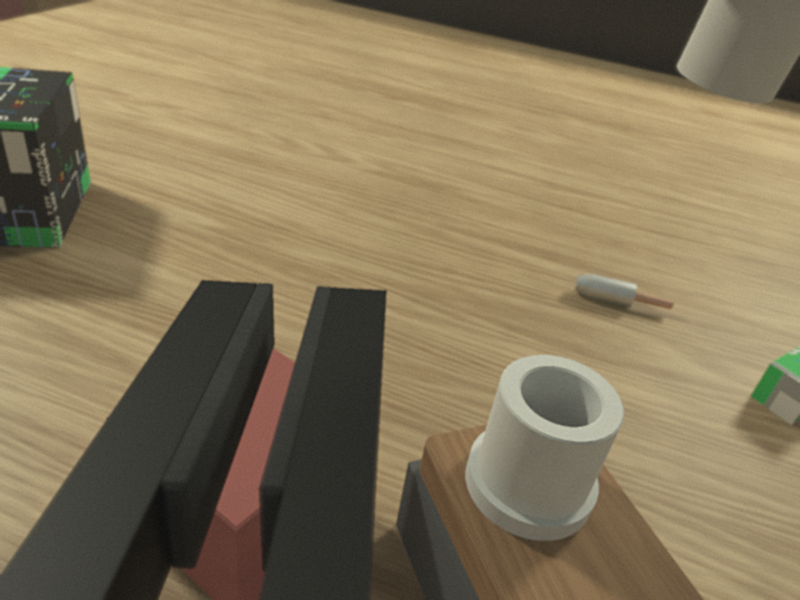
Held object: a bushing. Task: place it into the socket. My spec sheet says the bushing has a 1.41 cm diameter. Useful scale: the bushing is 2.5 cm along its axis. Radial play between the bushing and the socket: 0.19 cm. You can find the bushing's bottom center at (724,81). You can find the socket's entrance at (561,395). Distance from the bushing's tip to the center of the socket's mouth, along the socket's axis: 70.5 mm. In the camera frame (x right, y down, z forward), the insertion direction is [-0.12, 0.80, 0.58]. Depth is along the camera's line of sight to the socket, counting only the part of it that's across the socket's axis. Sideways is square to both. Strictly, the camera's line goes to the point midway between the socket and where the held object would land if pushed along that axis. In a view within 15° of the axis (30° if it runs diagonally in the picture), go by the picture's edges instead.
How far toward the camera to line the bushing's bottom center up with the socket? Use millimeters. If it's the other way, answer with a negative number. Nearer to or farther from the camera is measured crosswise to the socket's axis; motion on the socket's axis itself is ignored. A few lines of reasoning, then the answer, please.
Bottom at (724,81), socket at (561,395)
Gap along the axis ≈ 70.5 mm
Pushed straight in, it lands at (584,418)
Its miss has a component of 13.3 px toward the camera
Scale that way ≈ 3.07 px/mm
Offset = 13.3 / 3.07 = 4.3 mm
Final answer: -4.3

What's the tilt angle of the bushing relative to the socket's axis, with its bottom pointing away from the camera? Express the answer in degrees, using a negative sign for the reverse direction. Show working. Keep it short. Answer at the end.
If it were straight, the bushing would be seen about 78° from end-on
It's seen about 76° from end-on
Its top leans 78 - 76 = 2° toward the camera, so its bottom points away from the camera
Final answer: 2
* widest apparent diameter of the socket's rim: 85 px
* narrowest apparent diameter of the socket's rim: 53 px
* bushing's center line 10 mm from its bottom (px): (762,10)
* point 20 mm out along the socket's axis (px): (588,322)
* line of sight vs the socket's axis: 50°
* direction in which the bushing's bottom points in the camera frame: [-0.20, 0.74, 0.64]
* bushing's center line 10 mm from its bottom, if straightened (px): (754,8)
